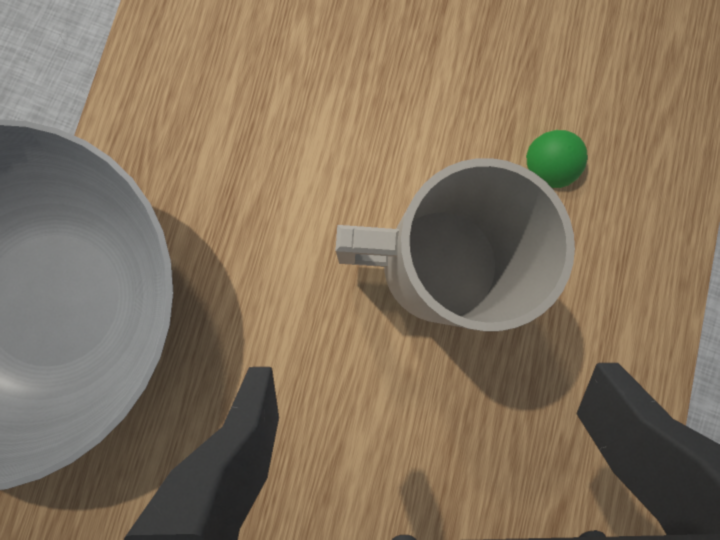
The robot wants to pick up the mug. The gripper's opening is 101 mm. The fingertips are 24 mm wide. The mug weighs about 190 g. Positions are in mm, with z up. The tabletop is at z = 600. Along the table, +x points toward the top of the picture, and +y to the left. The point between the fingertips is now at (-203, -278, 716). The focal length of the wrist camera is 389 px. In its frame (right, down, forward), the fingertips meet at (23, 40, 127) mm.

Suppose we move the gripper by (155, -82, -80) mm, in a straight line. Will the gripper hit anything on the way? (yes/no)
yes
